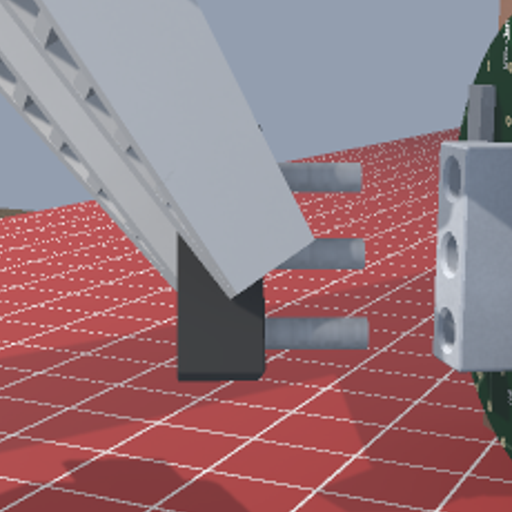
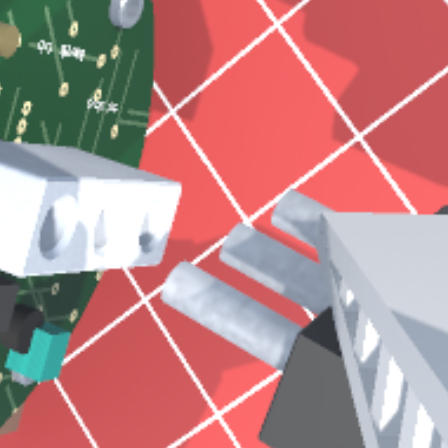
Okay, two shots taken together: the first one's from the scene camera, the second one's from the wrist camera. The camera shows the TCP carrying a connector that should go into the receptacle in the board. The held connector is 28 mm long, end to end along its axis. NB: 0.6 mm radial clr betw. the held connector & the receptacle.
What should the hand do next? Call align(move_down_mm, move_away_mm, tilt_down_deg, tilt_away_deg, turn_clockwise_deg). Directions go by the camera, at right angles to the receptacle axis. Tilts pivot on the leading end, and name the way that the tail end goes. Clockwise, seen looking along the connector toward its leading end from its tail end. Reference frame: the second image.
align(2.9, 1.4, -9, -2, 21)
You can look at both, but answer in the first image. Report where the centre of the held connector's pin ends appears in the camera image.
(363,253)
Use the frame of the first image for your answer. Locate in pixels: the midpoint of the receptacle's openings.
(448,255)
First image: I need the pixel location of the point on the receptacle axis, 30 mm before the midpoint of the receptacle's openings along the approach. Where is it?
(263,257)
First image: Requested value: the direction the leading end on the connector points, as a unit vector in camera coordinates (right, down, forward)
[1.00, 0.00, 0.01]
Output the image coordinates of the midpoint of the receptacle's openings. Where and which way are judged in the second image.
(110,226)
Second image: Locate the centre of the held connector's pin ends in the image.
(231,241)
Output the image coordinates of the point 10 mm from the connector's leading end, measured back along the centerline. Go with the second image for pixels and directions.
(311,285)
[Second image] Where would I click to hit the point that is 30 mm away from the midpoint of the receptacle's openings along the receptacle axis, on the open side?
(353,313)
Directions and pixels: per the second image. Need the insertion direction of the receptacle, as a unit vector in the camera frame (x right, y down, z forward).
[-0.84, -0.30, 0.46]
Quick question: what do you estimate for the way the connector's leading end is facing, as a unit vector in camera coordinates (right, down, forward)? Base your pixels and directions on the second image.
[-0.79, -0.46, 0.41]
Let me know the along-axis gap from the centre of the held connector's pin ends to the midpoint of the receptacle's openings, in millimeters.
15.2
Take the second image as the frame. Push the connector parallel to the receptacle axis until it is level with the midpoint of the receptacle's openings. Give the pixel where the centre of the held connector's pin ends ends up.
(113,200)
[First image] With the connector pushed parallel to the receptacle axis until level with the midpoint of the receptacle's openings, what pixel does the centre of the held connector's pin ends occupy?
(457,252)
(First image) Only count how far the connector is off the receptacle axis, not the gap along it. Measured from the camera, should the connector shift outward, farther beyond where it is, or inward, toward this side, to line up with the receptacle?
Outward
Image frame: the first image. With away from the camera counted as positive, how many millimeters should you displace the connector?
3.2 mm
